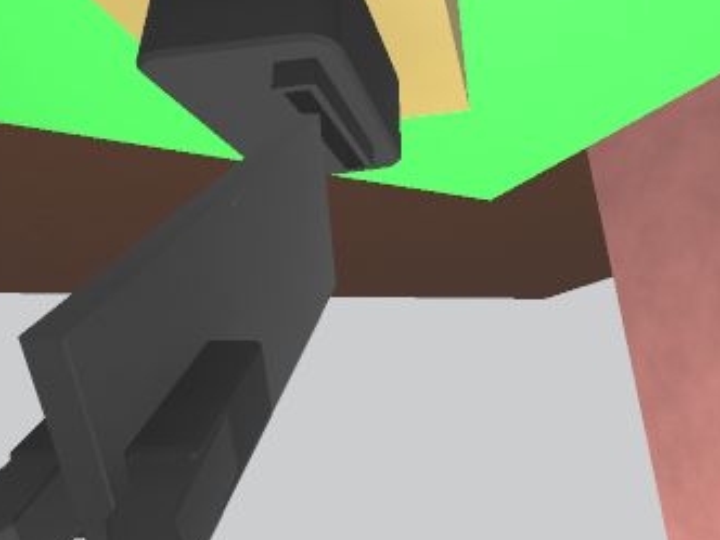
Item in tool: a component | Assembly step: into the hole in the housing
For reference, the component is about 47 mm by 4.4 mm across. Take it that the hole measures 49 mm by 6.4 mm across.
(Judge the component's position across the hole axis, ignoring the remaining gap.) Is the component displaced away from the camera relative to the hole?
No
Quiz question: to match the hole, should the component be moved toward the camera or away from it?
Away from it
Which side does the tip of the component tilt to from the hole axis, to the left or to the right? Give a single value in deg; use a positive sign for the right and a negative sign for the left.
+16
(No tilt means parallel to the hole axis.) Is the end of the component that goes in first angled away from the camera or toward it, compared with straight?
away
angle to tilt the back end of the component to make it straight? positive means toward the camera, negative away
-43°
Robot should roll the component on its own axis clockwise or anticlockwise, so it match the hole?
anticlockwise
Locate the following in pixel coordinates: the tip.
[319, 204]
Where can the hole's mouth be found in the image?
[330, 135]
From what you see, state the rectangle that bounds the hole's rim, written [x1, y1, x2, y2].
[283, 89, 366, 169]
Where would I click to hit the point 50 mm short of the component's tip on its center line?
[220, 340]
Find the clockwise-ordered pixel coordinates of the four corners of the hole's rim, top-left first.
[283, 92], [309, 89], [366, 167], [346, 169]
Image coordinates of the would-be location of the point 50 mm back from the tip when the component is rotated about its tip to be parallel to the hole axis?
[311, 430]
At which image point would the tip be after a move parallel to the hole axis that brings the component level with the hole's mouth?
[322, 118]
